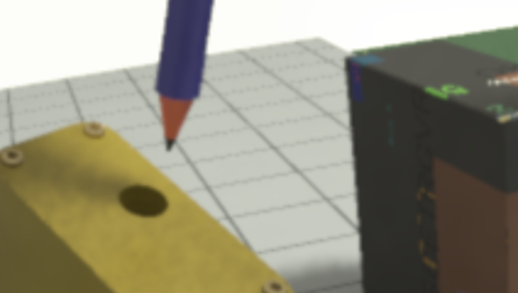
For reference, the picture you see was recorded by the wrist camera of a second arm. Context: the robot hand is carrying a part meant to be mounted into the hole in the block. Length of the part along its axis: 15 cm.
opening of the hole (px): [143, 200]
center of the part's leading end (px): [168, 150]
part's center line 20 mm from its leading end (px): [180, 69]
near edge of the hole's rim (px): [139, 216]
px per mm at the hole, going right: 4.3
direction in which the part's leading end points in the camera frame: [-0.13, 0.88, 0.46]
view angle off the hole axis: 51.0°
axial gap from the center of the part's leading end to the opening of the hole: 13.0 mm
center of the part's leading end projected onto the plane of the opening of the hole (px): [158, 194]
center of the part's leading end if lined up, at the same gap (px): [153, 156]

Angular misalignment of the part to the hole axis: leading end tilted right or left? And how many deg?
3.7° right

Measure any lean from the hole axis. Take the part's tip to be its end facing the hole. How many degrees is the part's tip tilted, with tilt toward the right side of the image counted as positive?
3.7°

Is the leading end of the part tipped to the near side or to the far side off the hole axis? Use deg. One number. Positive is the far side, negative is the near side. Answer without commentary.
-9.7

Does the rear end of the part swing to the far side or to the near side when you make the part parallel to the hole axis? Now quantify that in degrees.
9.7° to the near side

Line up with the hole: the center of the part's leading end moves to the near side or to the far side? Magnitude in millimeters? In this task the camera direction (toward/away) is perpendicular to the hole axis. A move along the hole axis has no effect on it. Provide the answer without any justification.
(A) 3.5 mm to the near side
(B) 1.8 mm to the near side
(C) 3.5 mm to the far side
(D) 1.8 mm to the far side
A

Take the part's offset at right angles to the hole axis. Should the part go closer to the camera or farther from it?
Closer
